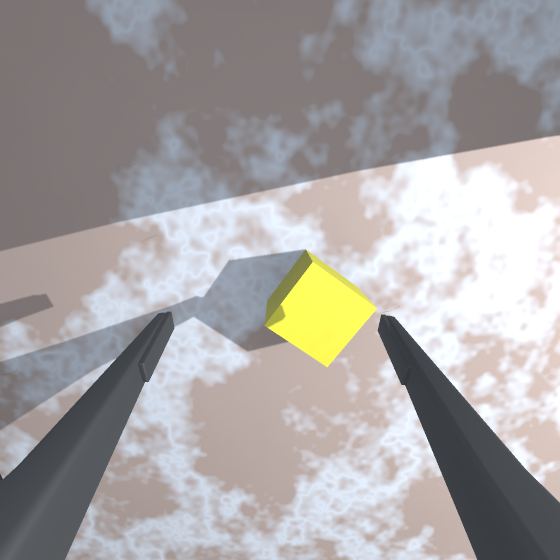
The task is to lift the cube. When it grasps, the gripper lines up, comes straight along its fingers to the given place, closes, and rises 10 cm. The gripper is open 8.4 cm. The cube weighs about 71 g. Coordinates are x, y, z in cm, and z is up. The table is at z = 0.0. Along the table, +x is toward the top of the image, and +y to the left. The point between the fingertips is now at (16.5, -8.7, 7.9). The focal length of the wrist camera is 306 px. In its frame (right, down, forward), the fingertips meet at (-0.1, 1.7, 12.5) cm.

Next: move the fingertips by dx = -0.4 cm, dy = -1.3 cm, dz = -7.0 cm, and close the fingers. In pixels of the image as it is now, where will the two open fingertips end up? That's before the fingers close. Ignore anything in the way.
(231, 284) and (364, 286)

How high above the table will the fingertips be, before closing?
0.9 cm

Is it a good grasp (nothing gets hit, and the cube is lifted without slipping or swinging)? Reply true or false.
true
